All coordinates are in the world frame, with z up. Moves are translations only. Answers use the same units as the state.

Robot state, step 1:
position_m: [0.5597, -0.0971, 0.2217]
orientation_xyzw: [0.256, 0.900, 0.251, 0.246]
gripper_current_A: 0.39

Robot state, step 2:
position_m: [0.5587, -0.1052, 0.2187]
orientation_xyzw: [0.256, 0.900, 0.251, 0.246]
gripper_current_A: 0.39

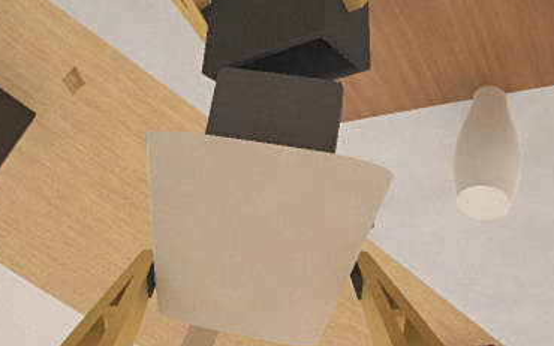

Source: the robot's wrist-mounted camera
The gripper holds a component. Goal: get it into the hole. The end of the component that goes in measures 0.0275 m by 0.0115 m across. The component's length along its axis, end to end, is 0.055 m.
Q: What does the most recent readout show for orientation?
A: [0.256, 0.900, 0.251, 0.246]
